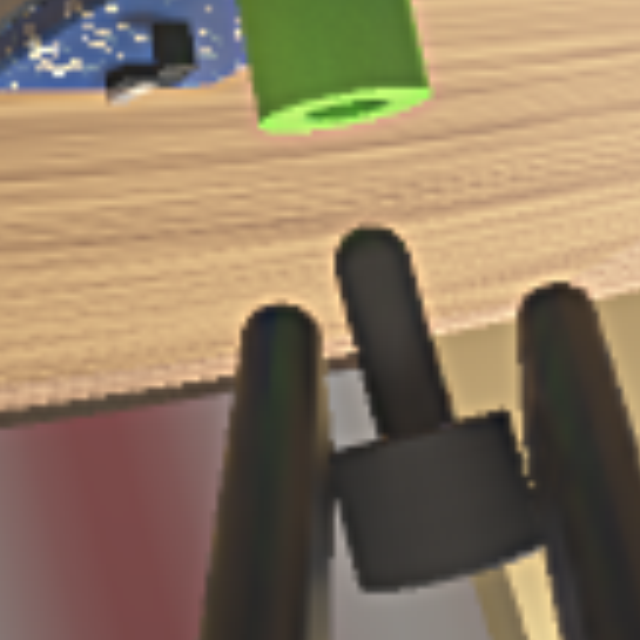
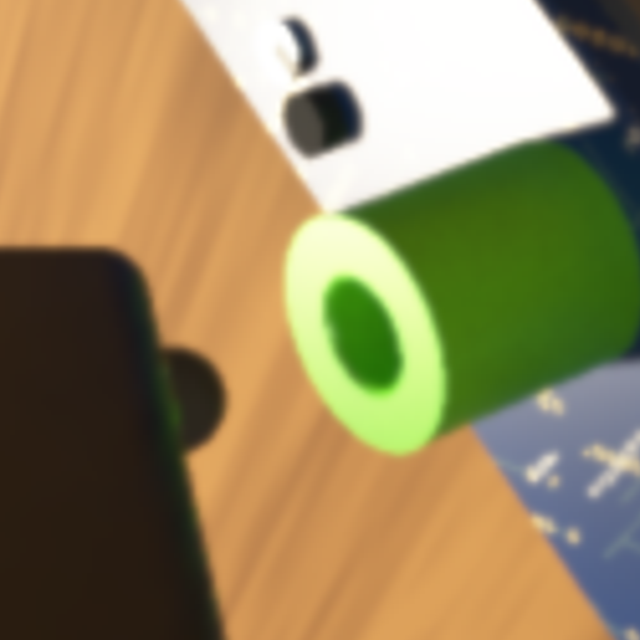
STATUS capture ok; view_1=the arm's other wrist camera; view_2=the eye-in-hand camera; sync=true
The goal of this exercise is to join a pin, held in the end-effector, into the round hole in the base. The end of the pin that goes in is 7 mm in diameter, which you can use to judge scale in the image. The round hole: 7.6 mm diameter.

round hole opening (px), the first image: (345, 110)
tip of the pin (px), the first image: (362, 226)
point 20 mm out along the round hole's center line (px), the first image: (390, 323)
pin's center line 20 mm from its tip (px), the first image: (418, 438)
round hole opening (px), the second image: (362, 335)
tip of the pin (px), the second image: (216, 380)
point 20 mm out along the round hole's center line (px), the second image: (100, 444)
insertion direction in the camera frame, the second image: [0.86, -0.35, 0.38]
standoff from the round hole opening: 1.08 cm
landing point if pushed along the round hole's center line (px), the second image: (354, 322)
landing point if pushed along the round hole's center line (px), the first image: (339, 113)
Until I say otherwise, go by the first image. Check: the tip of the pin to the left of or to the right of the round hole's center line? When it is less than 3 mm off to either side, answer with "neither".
neither
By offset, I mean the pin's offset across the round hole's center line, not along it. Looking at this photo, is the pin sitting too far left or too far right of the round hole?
It's sitting too far left.
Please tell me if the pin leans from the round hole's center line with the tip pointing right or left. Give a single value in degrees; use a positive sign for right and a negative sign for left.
-2.3
